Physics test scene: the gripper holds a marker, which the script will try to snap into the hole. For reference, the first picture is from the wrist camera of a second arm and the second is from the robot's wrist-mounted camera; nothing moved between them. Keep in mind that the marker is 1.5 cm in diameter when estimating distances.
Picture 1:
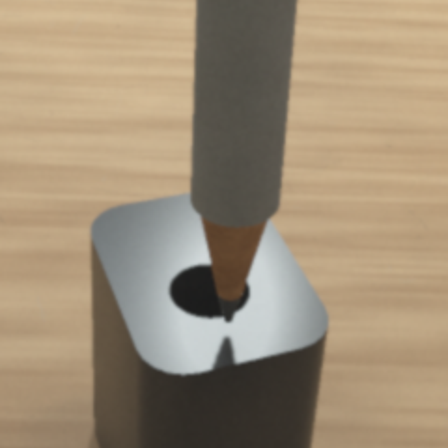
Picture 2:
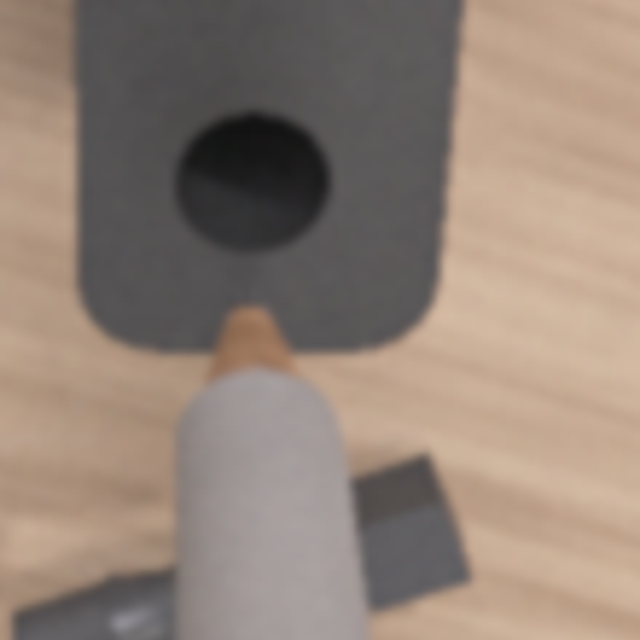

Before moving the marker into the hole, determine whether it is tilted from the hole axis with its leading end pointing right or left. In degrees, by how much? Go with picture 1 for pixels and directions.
right, 1°
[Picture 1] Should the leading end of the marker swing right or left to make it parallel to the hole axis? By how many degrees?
left, 1°
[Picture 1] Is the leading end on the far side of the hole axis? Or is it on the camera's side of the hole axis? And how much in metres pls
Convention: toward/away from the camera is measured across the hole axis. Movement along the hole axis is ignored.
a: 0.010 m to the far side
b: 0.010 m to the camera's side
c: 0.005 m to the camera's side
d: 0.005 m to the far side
b
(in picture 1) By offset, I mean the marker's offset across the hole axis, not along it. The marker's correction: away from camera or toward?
Away from the camera.
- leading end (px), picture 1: [228, 320]
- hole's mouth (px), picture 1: [209, 290]
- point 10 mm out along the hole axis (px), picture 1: [212, 249]
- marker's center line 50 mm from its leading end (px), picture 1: [242, 83]
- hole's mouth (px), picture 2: [252, 183]
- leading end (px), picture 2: [246, 292]
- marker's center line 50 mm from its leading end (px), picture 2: [269, 593]
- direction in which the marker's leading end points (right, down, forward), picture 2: [0.01, -0.51, 0.86]
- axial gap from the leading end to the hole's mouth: 0.002 m
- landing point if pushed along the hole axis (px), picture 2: [245, 281]
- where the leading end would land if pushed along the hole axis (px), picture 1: [227, 329]
